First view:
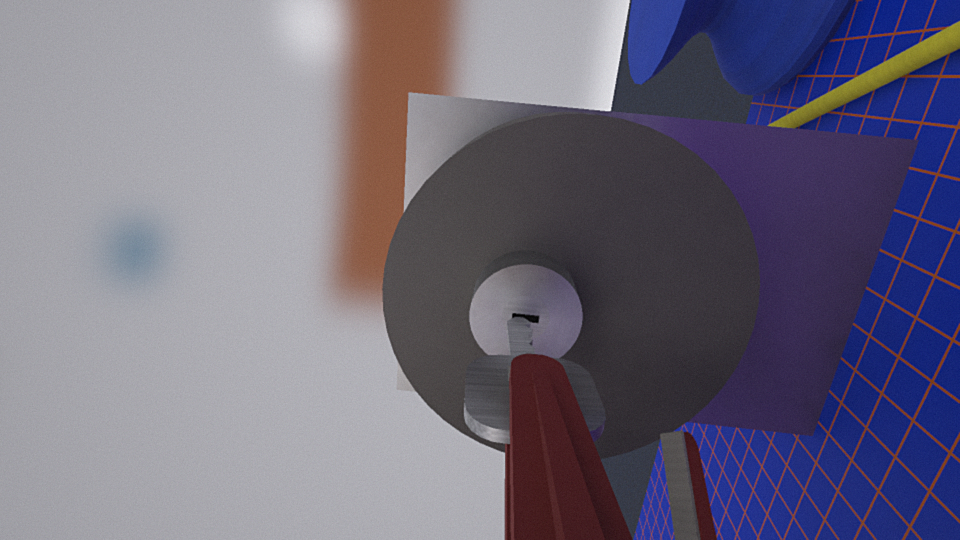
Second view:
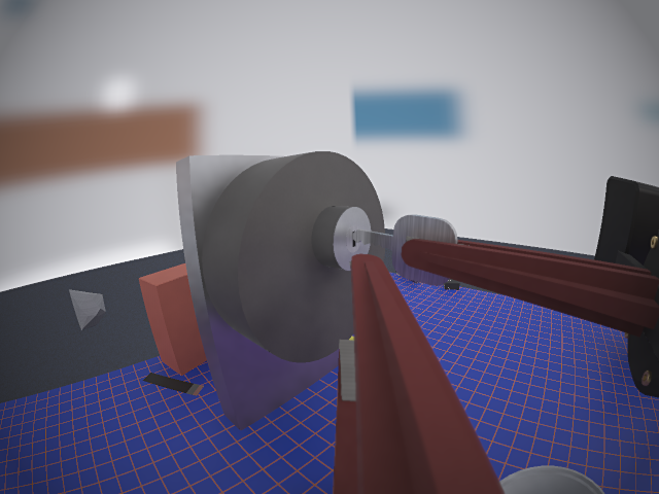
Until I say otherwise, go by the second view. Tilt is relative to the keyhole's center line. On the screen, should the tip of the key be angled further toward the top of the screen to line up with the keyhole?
No
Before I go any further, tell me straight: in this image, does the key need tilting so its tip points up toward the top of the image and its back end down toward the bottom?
No
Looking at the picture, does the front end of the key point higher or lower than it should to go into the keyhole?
higher
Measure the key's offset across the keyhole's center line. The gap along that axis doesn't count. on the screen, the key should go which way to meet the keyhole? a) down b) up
a
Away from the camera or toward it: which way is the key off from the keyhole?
toward
